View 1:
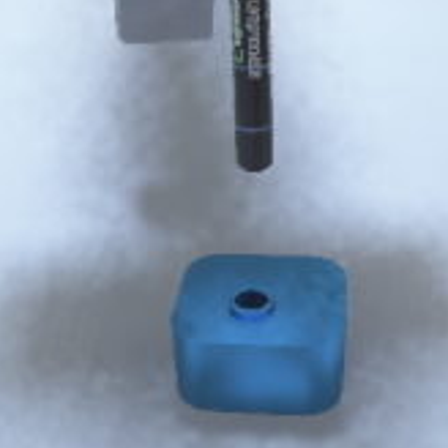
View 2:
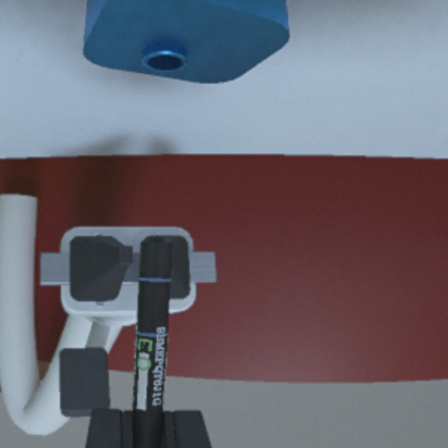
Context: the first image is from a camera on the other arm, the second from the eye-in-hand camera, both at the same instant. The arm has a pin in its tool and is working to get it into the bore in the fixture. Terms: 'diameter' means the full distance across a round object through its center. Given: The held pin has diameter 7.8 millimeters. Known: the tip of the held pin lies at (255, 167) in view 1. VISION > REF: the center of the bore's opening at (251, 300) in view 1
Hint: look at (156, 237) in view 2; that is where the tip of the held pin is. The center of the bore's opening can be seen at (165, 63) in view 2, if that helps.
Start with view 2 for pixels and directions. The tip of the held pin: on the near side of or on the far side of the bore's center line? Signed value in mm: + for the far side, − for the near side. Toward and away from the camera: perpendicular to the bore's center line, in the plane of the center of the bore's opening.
9.9
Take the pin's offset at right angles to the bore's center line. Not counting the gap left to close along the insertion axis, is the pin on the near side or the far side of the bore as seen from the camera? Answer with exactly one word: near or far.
far
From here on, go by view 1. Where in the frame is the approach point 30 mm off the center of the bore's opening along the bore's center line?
(248, 190)
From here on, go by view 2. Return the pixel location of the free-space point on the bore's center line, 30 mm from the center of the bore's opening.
(162, 187)
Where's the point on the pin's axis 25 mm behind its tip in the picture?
(151, 341)
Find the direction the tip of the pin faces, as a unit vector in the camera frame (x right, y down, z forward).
[0.05, -0.99, 0.11]
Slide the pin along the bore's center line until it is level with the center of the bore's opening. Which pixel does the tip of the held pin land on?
(161, 78)
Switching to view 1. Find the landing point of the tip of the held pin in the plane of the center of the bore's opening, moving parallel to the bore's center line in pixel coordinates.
(258, 324)
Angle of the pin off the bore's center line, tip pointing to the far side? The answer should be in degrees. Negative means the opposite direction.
0
